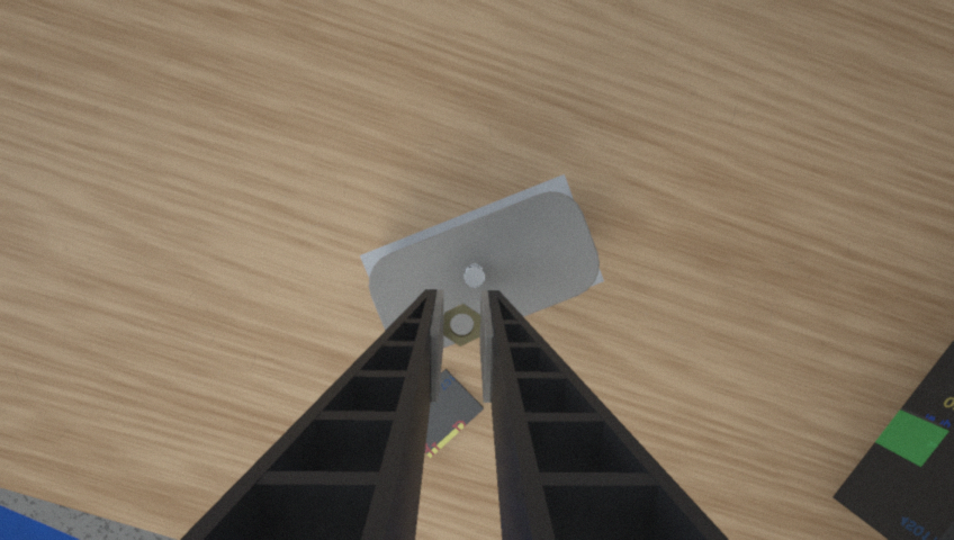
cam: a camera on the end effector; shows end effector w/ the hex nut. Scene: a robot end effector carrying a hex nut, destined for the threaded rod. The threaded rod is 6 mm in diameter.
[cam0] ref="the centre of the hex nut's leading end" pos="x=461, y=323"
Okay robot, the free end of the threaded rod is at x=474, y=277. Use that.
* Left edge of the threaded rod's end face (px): x=464, y=277
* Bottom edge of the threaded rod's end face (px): x=474, y=287
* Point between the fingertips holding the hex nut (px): x=462, y=317
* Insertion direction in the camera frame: [-0.01, -0.09, 1.00]
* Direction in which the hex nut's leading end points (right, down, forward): [-0.03, -0.01, 1.00]
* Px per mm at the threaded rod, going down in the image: 3.5
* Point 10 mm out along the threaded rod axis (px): x=474, y=281
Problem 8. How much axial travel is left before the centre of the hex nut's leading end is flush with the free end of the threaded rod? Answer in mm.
Hard to tell when looking along the axis: probably 0 to 16 mm. A look from the side would help.
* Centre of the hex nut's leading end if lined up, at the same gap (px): x=474, y=280
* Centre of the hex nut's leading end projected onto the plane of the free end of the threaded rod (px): x=462, y=318
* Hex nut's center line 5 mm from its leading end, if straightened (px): x=461, y=327
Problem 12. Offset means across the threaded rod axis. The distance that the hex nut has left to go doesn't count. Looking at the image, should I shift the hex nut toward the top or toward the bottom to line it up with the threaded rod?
Shift it toward the top of the image.
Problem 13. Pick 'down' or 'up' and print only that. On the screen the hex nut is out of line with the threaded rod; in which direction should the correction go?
up
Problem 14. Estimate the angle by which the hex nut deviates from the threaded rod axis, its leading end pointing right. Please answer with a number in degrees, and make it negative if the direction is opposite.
-1
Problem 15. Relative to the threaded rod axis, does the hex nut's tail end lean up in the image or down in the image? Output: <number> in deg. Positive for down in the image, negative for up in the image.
-5
